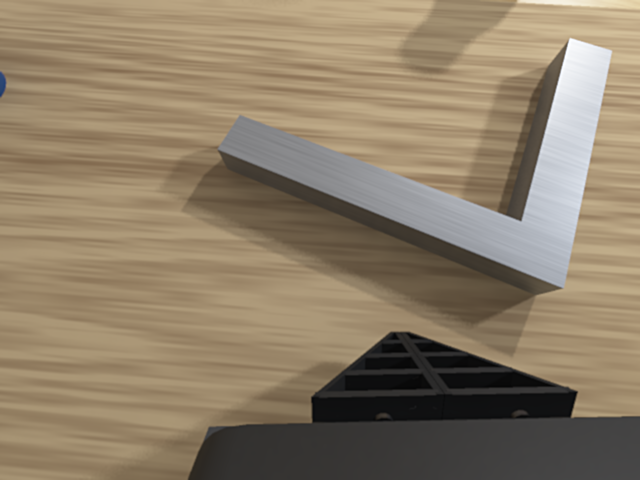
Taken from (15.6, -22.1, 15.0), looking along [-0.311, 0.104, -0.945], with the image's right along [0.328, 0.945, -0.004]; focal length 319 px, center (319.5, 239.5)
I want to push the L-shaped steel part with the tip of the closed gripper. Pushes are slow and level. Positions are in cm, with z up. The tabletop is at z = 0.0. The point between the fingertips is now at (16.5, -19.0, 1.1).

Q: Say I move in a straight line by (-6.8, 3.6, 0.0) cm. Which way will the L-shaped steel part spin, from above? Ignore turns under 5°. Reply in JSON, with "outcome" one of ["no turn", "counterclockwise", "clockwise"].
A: {"outcome": "clockwise"}
